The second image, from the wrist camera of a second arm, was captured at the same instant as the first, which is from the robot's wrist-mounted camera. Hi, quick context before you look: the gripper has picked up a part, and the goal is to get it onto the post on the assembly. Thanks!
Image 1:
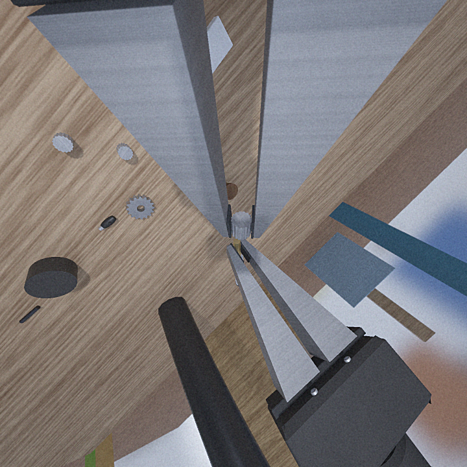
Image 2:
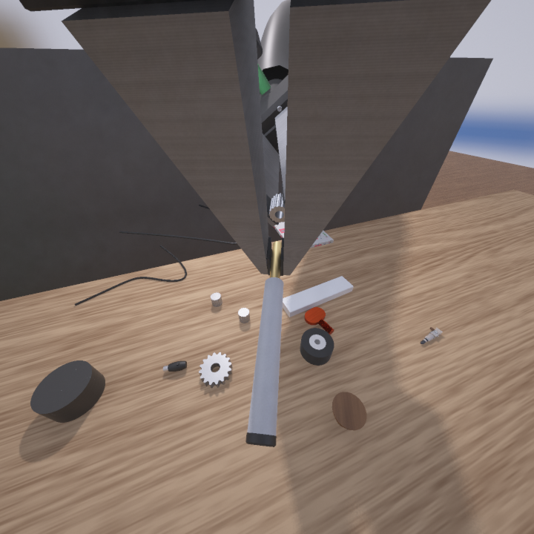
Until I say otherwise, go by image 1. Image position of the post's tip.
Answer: x=236, y=240
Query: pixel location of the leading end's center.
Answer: x=241, y=231
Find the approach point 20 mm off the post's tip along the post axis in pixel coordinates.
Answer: x=235, y=228
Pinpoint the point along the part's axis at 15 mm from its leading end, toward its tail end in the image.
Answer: x=241, y=220
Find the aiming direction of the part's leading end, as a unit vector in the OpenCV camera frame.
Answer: [0.01, 0.55, 0.83]
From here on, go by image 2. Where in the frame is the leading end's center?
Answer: x=279, y=214
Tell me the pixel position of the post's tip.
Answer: x=277, y=244
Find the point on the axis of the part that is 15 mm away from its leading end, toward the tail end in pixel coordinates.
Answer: x=280, y=202
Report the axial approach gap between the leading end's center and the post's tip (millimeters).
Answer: 24.6 mm
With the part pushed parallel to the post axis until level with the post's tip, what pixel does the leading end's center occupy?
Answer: x=277, y=236
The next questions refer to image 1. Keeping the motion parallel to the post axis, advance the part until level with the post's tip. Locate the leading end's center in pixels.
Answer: x=241, y=247
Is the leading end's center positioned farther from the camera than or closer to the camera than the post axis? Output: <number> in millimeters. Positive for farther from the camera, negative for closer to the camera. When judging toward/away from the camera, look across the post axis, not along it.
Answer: -7.2
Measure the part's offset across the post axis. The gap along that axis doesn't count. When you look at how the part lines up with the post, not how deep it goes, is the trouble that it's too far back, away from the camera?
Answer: No
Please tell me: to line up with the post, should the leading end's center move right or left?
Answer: Left
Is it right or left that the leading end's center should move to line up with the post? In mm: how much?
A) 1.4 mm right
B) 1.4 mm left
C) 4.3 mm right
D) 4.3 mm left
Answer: D
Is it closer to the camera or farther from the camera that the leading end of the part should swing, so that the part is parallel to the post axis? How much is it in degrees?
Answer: Closer, 1°
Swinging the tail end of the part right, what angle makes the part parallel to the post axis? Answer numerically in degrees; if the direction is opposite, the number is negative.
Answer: -2
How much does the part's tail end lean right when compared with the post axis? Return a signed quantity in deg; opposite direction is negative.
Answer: 2
